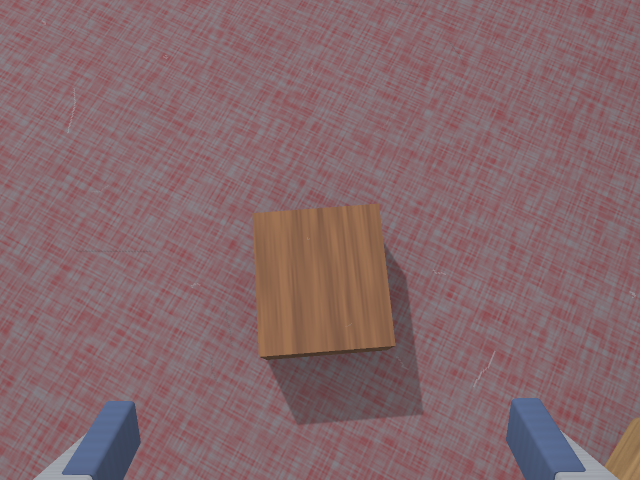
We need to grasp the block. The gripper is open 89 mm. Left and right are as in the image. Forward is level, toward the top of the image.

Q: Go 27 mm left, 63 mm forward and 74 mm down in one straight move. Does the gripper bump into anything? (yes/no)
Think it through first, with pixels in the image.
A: Path of the gripper's tip: (323, 420) to (257, 247)
Height above the table: 98 mm to 24 mm
After 91 mm, a finger hits the block at (386, 270).
Answer: yes
